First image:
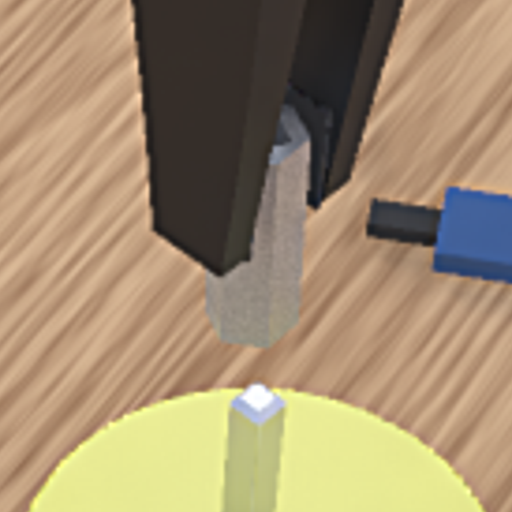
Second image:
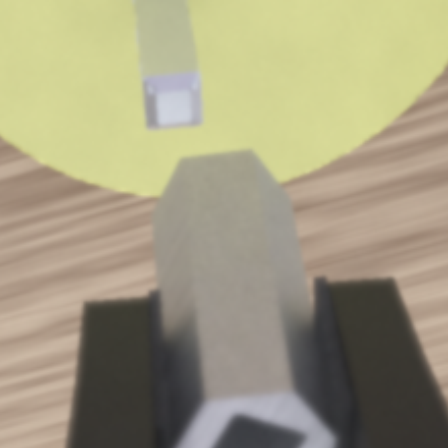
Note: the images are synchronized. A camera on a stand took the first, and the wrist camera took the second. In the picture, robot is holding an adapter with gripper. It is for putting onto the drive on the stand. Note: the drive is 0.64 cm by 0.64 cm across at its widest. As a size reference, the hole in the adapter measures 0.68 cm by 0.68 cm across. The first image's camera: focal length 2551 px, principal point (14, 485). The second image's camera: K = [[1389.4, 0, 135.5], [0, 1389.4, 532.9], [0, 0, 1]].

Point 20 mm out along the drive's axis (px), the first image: (266, 307)
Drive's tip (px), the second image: (173, 107)
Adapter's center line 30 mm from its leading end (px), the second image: (247, 408)

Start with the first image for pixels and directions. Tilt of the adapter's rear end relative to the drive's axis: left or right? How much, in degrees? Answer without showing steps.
Left, 1°

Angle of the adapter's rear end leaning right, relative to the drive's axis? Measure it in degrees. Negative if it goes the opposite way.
-1
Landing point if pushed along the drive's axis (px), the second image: (203, 104)
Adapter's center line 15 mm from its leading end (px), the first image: (254, 241)
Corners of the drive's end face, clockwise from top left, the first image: (233, 397), (257, 378), (282, 397), (259, 416)
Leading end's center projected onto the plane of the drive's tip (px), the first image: (244, 408)

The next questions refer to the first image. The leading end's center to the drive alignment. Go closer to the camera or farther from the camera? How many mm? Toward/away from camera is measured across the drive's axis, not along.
Farther, 2.5 mm

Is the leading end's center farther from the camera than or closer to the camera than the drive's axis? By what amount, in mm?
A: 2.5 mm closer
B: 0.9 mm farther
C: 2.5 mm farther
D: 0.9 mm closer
A
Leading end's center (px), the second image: (220, 204)

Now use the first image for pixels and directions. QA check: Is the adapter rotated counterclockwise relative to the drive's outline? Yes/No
No

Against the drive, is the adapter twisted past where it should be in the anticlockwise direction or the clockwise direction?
clockwise
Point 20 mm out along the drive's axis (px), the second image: (187, 204)
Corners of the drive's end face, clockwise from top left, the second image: (148, 87), (196, 82), (198, 127), (151, 131)
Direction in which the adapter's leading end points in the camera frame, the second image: [-0.03, -0.73, 0.68]

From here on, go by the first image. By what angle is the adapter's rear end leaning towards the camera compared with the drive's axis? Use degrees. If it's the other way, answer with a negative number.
-2

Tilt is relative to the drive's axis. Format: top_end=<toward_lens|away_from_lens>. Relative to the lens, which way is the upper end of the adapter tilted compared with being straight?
top_end=away_from_lens
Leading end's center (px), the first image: (251, 317)
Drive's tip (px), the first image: (258, 397)
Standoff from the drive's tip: 20.5 mm

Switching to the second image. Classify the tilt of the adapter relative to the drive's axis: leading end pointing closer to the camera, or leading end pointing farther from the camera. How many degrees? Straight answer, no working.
Closer, 3°

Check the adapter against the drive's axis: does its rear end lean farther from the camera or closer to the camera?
Farther
